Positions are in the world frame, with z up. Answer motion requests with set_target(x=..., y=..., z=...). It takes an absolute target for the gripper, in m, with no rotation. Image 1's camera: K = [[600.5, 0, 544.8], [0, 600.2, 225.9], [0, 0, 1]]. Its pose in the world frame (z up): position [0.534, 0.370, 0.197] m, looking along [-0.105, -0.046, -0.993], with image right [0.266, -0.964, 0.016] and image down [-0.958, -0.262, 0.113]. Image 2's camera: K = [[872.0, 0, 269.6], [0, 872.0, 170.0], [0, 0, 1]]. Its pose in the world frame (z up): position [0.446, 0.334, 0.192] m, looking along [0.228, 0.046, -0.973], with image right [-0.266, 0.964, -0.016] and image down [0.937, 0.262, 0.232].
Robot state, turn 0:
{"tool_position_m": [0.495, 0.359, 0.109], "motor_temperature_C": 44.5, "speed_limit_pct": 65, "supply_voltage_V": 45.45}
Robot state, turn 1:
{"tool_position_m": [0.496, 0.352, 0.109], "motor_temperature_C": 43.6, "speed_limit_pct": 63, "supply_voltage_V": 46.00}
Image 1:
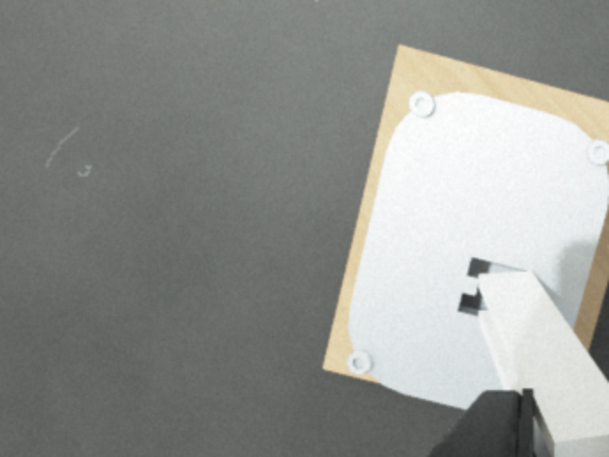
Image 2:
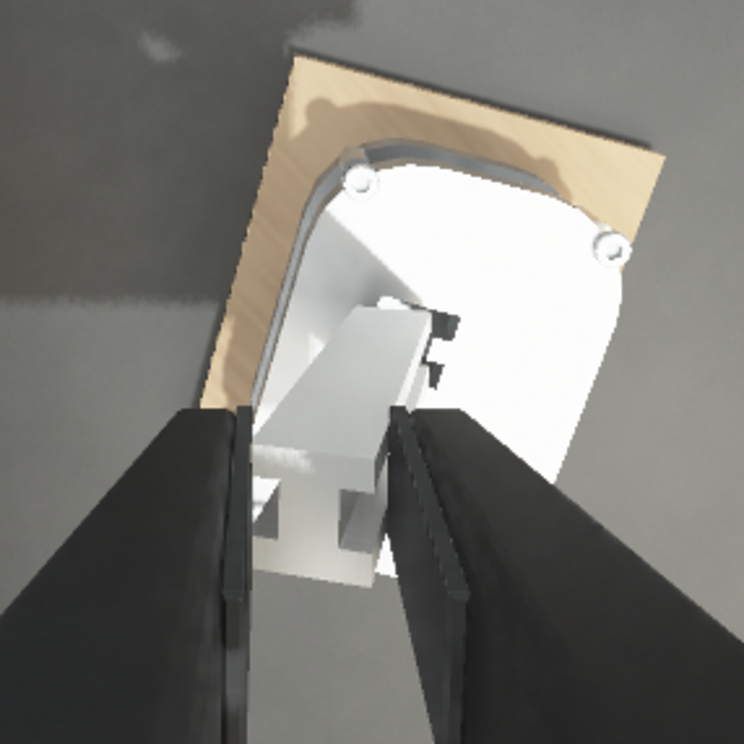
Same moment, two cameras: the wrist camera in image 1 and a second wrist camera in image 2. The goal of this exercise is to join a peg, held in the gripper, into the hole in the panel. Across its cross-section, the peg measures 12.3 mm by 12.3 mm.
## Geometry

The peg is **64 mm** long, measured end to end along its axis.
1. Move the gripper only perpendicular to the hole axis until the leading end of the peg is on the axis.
set_target(x=0.496, y=0.355, z=0.109)

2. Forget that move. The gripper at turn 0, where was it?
[0.495, 0.359, 0.109]
